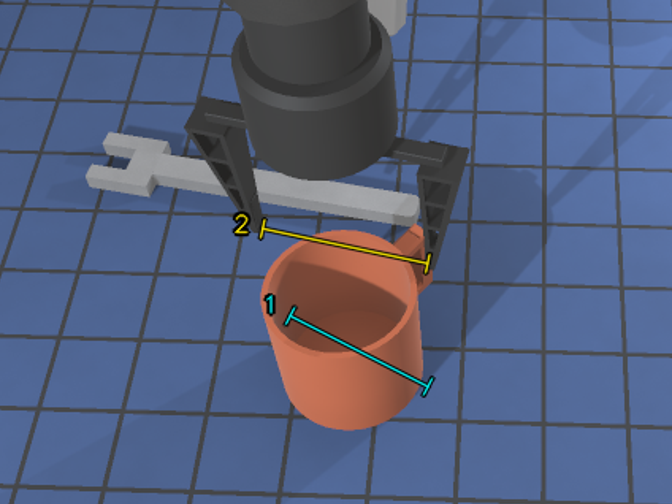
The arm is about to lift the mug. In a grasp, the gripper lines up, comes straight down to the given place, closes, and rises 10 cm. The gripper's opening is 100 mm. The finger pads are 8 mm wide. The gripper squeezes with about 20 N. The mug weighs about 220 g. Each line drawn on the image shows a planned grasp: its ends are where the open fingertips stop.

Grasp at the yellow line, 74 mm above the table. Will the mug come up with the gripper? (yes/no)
no
